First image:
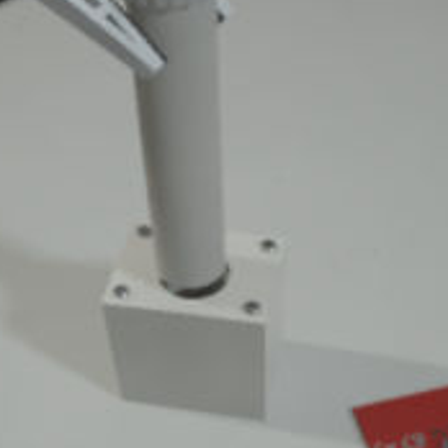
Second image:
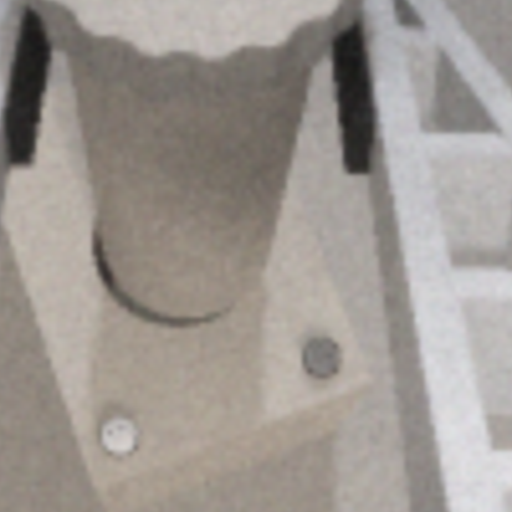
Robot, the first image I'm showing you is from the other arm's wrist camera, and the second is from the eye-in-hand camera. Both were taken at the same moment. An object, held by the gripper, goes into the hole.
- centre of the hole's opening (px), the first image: (194, 273)
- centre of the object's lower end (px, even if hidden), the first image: (191, 264)
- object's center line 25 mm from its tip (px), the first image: (186, 210)
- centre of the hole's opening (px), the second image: (177, 240)
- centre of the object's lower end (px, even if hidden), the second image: (187, 233)
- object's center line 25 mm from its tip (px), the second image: (188, 189)
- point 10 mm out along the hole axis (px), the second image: (177, 224)
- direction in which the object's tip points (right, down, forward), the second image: [-0.02, 0.38, 0.92]
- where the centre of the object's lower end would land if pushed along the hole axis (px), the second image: (187, 242)
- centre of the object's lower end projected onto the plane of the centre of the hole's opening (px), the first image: (191, 275)
